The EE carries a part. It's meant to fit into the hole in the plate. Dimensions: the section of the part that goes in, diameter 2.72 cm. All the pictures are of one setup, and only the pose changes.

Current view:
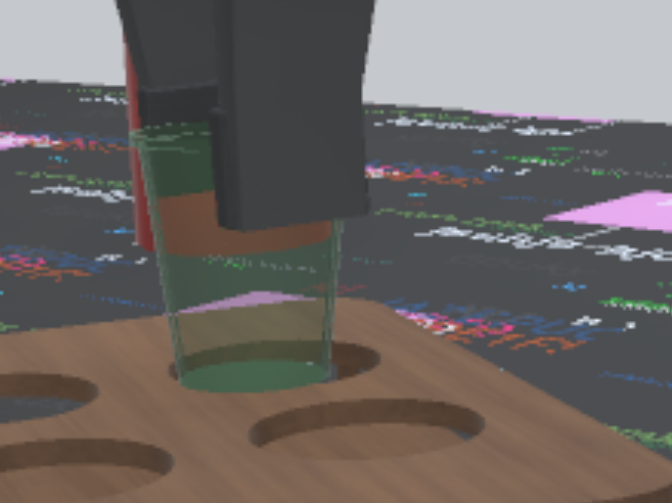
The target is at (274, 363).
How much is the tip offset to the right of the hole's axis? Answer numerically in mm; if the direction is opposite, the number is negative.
-3.8
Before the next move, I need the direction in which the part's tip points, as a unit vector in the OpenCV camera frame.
[0.04, 1.00, 0.06]

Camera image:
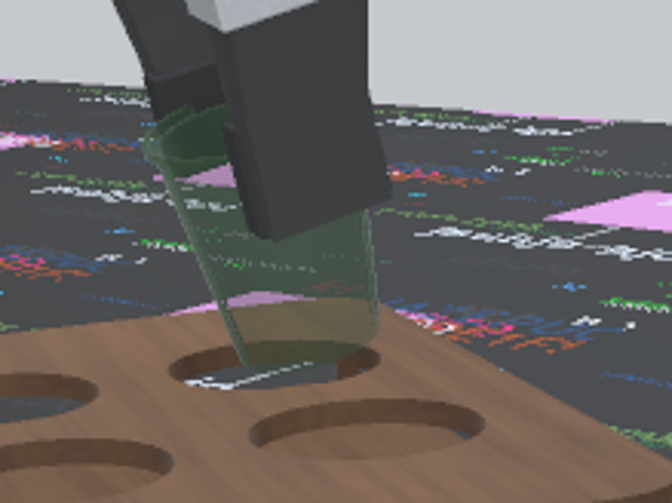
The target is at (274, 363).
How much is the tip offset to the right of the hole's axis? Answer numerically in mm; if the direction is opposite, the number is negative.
7.0
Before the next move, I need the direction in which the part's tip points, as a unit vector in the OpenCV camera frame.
[0.23, 0.93, 0.29]

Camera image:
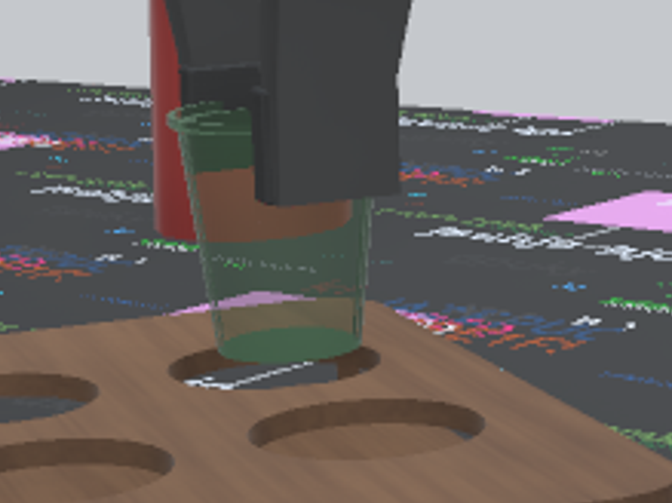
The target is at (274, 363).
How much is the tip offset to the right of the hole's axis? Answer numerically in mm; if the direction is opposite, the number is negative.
3.1
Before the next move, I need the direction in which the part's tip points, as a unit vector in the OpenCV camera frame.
[0.05, 0.99, 0.11]

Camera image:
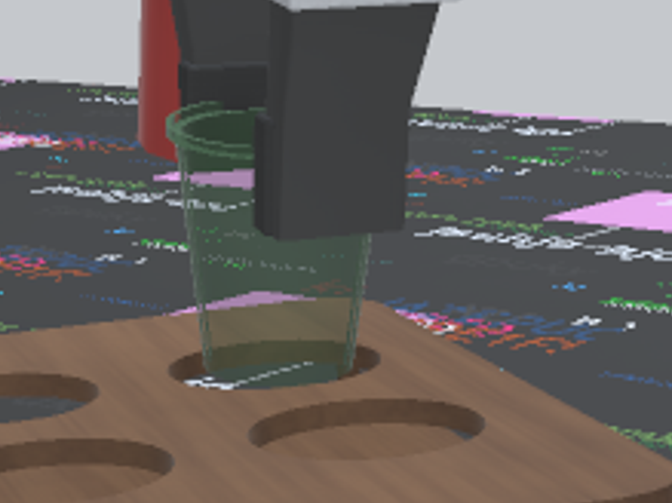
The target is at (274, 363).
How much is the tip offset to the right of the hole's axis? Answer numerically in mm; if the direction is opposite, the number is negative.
0.8
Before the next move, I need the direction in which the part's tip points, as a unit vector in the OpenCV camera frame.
[-0.02, 0.98, 0.20]

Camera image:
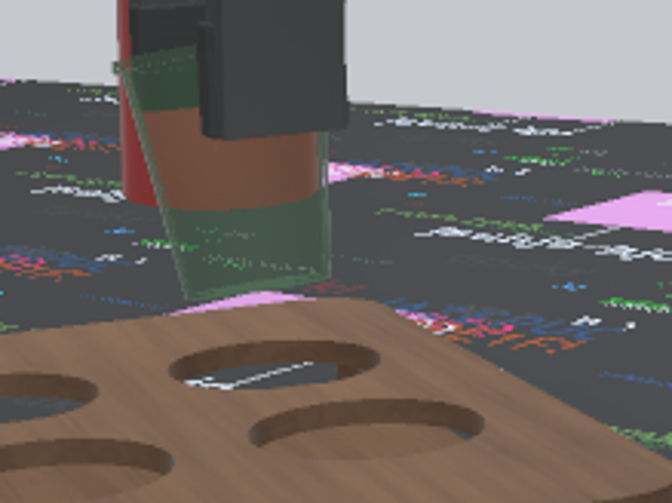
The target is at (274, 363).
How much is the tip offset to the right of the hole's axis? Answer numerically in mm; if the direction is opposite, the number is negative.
-2.1
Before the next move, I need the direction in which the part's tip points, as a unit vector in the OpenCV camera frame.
[0.16, 0.99, -0.04]

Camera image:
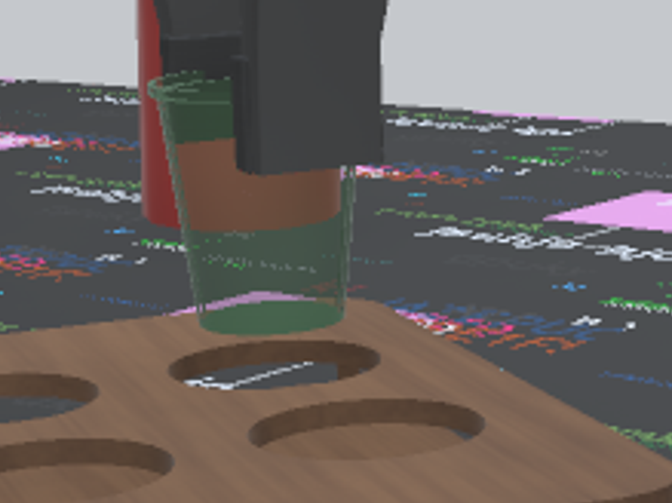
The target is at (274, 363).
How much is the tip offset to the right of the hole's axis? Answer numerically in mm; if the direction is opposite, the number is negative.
0.0
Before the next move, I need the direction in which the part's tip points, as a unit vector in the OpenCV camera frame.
[0.05, 0.99, 0.11]

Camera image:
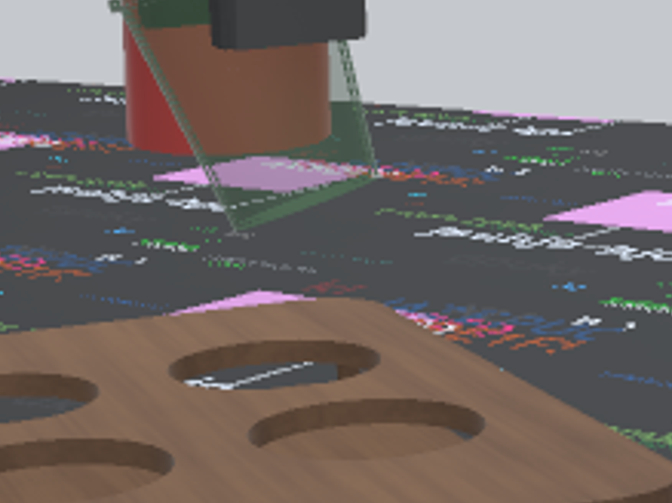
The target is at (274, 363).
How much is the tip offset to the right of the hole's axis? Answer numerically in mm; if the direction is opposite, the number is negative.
7.4
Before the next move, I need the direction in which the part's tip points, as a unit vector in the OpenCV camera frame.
[0.35, 0.94, 0.00]
